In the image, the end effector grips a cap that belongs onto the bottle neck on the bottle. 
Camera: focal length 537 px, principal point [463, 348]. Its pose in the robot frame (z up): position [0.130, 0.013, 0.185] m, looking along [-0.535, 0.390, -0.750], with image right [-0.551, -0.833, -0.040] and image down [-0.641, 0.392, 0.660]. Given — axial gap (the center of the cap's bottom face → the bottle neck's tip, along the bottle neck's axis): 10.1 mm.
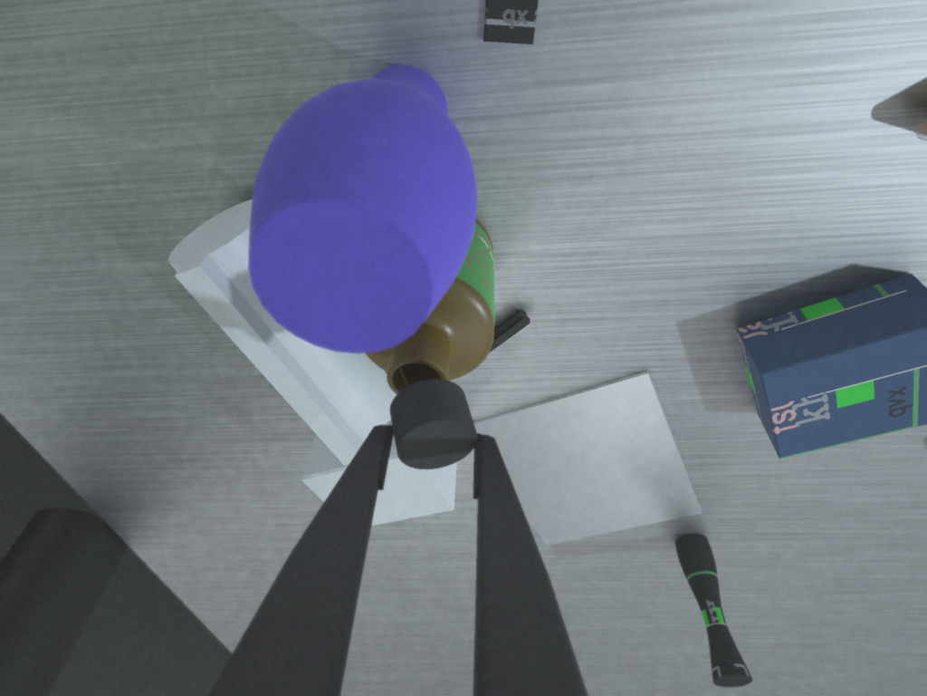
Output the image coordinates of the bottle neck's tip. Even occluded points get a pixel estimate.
[417, 381]

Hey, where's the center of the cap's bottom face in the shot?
[427, 404]

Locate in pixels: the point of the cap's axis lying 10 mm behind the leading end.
[434, 432]

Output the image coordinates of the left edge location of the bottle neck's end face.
[386, 377]

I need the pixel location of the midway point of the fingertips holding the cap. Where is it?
[434, 434]

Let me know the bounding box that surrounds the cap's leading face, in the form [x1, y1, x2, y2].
[389, 378, 465, 428]

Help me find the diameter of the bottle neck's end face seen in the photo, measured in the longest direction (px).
61

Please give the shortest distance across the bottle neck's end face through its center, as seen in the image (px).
43

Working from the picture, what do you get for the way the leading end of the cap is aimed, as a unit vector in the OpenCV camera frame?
[-0.23, -0.69, 0.68]

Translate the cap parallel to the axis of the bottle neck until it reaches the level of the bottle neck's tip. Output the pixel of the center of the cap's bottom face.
[430, 379]

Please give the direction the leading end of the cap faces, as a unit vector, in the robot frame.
[0.20, 0.19, -0.96]

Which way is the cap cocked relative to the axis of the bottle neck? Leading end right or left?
Left

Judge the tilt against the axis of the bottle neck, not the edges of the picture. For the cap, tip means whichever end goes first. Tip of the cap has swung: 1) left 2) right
1

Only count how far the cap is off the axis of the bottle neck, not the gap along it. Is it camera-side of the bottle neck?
Yes.

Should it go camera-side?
No.

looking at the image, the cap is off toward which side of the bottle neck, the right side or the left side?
the right side

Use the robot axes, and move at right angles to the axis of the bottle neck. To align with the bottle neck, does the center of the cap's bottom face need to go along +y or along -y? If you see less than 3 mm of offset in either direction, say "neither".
+y

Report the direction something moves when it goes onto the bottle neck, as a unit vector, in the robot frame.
[0.00, 0.00, -1.00]

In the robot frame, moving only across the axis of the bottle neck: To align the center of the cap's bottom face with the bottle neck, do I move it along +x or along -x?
+x
